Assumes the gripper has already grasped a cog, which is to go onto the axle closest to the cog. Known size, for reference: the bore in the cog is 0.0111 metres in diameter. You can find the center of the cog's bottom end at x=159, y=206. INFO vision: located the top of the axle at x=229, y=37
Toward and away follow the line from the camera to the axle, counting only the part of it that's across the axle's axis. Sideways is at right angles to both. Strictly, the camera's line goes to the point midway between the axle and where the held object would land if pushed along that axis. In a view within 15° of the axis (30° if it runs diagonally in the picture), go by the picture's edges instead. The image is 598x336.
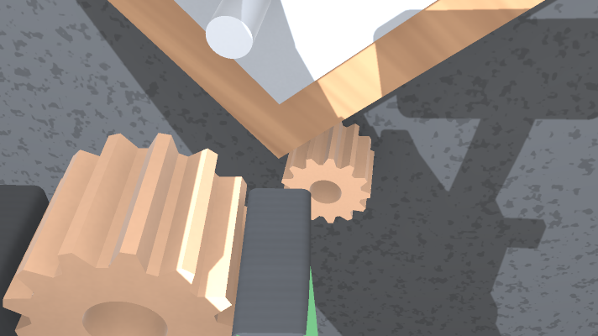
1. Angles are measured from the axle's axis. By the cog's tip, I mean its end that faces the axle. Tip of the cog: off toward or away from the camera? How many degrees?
Away, 4°
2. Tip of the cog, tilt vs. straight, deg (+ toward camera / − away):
-4°
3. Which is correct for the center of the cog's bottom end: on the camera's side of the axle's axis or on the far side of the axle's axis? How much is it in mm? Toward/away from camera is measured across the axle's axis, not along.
4.2 mm to the far side
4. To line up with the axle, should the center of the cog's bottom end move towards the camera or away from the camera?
towards
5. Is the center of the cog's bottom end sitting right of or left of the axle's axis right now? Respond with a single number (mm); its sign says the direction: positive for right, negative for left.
1.8
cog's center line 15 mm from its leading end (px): x=137, y=282
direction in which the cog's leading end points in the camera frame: [0.00, -0.66, 0.75]
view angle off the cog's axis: 47°
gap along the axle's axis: 46.6 mm
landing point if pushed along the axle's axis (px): x=229, y=56
